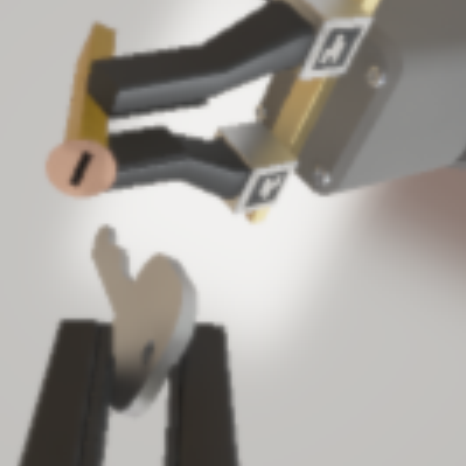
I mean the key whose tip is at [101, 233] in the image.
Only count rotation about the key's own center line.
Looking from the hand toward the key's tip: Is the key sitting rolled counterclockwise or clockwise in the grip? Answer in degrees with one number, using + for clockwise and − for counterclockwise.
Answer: +28
